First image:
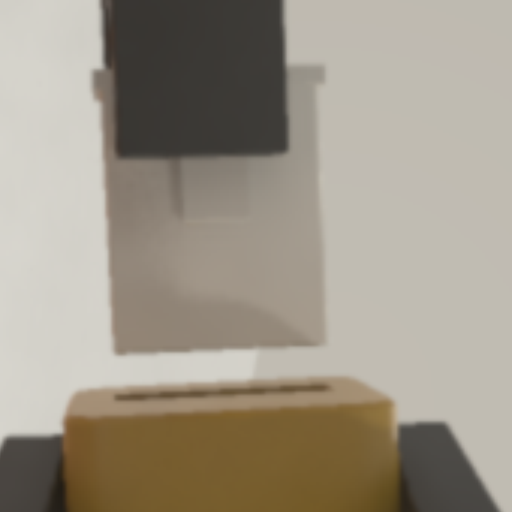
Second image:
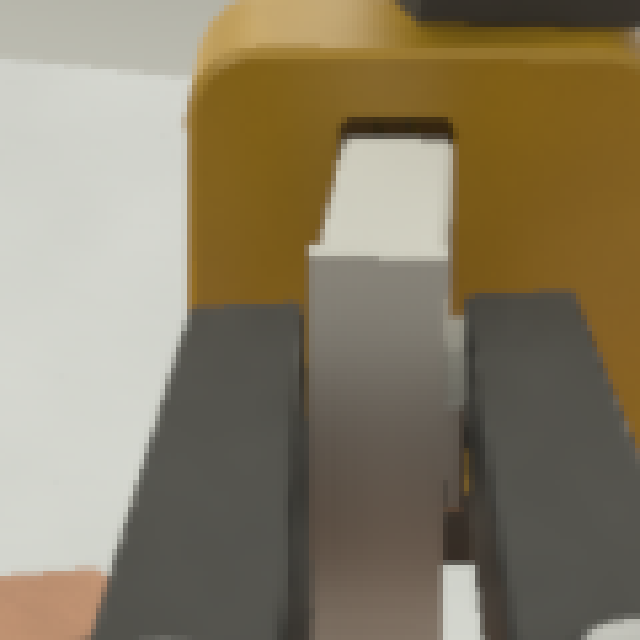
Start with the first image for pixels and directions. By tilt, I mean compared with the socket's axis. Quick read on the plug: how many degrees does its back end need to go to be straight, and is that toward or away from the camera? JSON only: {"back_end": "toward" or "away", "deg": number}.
{"back_end": "toward", "deg": 3}
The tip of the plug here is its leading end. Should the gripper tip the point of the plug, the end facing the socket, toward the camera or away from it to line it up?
Away from it
